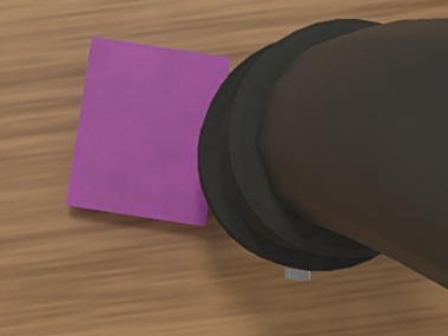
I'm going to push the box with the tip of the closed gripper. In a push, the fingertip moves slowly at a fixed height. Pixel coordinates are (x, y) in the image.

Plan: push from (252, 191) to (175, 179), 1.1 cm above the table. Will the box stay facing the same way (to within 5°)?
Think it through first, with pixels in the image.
In the image, it goes mostly left.
The center of mass is at (148, 133).
The push's line passes below the center of mass.
Pushing left, below the center of mass, turns it clockwise.
Answer: No.
